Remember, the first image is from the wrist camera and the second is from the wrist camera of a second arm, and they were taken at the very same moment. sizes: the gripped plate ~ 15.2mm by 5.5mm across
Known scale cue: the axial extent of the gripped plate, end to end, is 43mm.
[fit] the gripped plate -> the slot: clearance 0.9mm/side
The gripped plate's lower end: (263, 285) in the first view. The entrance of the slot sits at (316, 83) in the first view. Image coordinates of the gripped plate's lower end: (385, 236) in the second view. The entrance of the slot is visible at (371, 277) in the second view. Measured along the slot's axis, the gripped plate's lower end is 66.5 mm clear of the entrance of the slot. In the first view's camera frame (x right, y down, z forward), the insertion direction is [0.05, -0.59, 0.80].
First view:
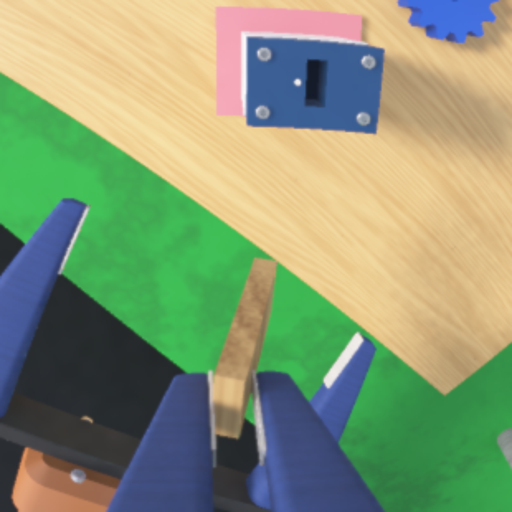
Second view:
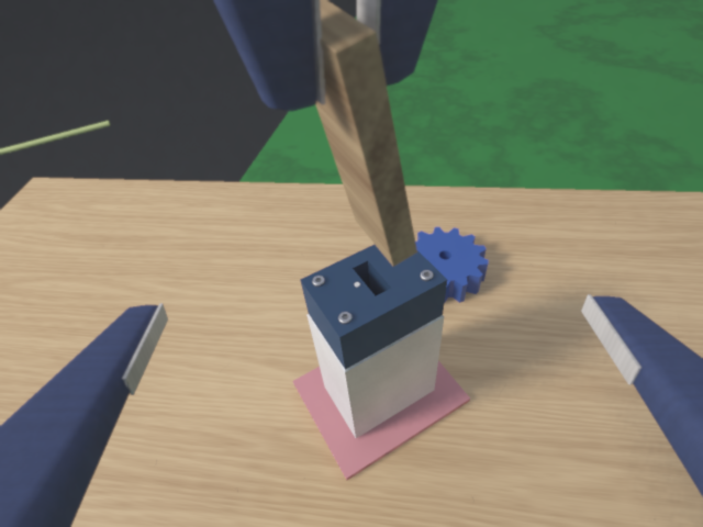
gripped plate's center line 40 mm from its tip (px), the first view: (230, 396)
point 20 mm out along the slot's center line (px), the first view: (326, 91)
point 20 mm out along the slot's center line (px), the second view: (369, 240)
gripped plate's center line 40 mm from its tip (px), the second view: (333, 46)
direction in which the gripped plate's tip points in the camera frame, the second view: [0.23, 0.57, 0.79]
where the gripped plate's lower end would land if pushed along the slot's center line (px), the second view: (388, 389)
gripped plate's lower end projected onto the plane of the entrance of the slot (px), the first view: (254, 193)
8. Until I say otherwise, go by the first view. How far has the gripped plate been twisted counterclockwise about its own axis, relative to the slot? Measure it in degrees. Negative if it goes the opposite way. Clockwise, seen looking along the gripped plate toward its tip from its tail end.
-2
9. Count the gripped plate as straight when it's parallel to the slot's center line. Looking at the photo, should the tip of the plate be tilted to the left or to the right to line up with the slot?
To the left.
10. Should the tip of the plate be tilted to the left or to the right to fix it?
The tip should be tilted to the left.
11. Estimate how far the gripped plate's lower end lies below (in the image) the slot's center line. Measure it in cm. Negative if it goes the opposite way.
4.23
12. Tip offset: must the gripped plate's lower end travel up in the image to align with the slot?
yes
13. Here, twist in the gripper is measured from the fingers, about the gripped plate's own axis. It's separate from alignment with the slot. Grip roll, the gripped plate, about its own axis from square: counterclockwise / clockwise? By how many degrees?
clockwise, 2 degrees
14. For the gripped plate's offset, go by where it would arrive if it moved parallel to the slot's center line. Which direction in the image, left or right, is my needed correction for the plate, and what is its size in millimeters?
Right, 19.6 mm
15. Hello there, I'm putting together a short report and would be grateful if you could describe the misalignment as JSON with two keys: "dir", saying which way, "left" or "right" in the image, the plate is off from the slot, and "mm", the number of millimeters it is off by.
{"dir": "left", "mm": 19.6}
